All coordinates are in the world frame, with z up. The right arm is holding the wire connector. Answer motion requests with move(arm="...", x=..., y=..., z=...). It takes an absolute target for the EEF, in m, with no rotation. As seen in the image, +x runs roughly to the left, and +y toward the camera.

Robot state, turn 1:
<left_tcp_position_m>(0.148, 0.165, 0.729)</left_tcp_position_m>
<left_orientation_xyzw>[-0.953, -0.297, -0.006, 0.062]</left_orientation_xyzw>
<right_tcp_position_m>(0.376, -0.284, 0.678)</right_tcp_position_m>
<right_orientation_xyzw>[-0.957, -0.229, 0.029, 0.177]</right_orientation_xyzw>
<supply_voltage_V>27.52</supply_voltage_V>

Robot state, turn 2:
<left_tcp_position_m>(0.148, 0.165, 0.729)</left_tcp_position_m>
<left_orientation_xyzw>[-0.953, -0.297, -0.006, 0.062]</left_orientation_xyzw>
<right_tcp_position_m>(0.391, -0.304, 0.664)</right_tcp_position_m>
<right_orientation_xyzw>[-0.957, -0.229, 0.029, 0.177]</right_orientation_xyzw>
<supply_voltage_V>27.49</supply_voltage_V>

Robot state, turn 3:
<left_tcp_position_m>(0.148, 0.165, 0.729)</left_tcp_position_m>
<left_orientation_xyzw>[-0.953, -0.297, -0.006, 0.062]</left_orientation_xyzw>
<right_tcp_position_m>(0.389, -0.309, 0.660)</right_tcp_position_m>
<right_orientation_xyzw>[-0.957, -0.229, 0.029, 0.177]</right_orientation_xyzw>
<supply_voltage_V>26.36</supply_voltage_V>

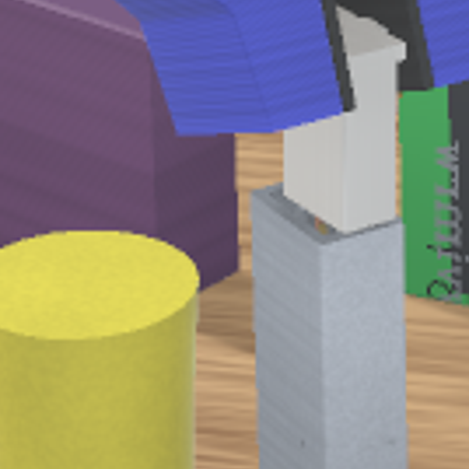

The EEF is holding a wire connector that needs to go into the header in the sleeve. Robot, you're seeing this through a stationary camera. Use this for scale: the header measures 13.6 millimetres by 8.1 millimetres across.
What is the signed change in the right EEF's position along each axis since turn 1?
(0.013, -0.025, -0.018)

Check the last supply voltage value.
26.36 V
